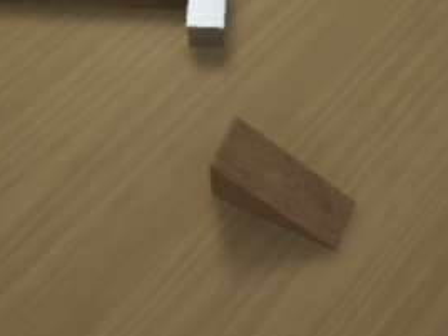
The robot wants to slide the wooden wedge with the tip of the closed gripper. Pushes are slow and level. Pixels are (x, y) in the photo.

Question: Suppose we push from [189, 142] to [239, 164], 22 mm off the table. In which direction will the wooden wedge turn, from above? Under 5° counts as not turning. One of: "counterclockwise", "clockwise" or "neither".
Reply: neither
